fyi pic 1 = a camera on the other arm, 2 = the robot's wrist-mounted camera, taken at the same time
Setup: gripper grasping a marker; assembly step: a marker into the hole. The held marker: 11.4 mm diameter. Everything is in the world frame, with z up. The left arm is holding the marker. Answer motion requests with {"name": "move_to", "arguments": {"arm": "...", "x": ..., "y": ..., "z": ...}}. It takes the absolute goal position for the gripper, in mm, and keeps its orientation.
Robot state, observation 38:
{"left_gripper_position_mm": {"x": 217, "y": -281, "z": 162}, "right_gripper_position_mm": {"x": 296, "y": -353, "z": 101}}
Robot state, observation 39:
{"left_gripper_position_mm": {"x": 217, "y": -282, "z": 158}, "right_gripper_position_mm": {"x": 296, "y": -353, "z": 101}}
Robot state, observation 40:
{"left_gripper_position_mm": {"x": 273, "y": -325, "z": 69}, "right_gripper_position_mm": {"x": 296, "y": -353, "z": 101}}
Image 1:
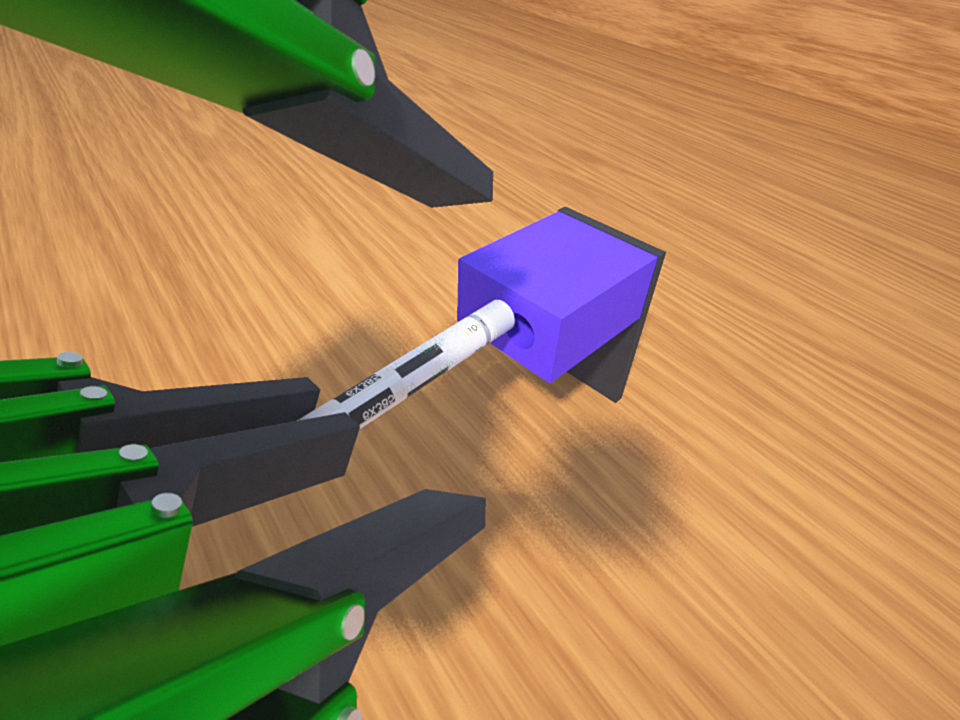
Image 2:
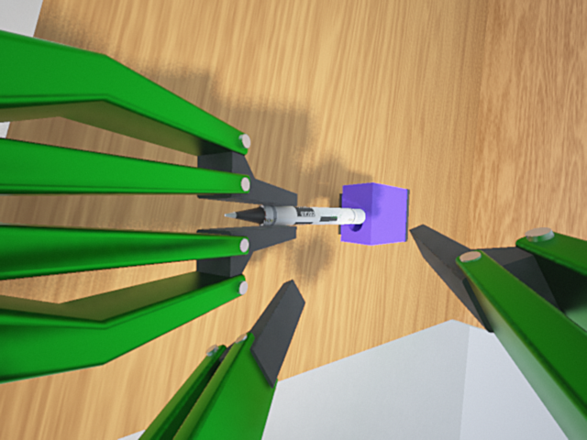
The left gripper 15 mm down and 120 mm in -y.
{"name": "move_to", "arguments": {"arm": "left", "x": 273, "y": -445, "z": 54}}
